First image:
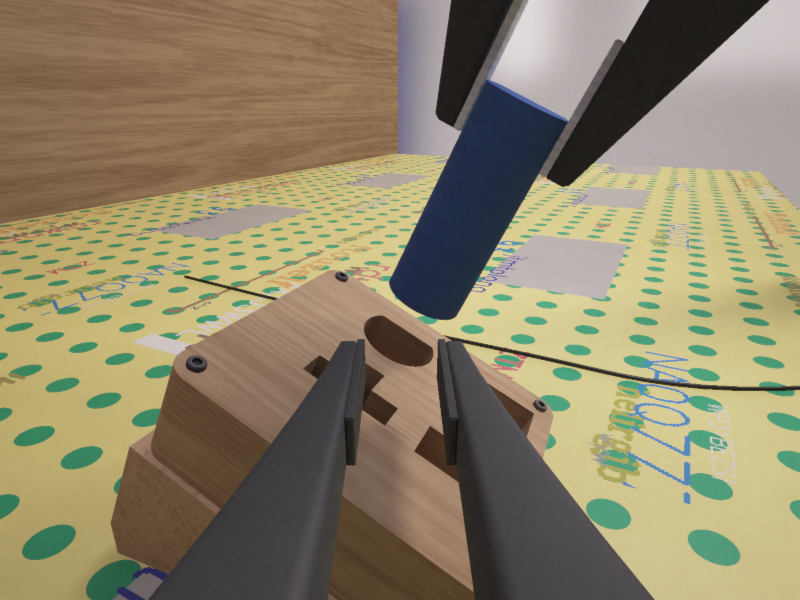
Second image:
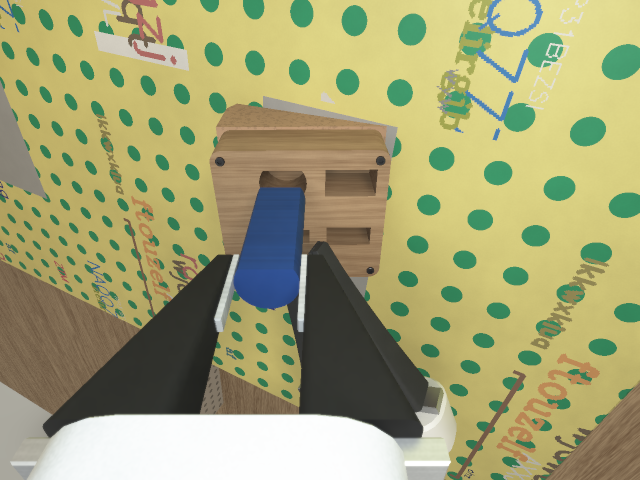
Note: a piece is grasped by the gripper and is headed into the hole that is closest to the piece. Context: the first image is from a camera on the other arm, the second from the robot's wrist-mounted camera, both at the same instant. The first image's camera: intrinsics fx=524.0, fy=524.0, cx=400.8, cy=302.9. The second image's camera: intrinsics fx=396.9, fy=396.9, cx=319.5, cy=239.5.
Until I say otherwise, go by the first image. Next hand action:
It's lined up and straight, so push it straight in.

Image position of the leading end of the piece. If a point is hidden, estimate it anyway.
[424, 296]

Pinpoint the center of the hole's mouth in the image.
[399, 339]

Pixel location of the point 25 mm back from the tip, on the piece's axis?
[460, 227]

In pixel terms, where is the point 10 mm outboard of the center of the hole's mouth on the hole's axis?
[411, 316]

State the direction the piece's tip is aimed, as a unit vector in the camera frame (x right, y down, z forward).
[-0.40, 0.79, 0.46]

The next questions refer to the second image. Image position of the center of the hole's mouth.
[283, 183]

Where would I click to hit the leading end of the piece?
[281, 200]

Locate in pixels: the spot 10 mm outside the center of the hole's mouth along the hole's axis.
[281, 192]

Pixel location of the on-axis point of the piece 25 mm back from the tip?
[276, 227]

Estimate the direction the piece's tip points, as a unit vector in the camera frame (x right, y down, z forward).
[0.00, -0.56, 0.83]

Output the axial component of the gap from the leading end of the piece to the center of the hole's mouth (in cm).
1.8

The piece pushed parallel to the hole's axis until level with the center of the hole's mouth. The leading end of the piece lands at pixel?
[283, 183]

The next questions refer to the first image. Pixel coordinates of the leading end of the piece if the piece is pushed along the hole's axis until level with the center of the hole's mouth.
[400, 339]
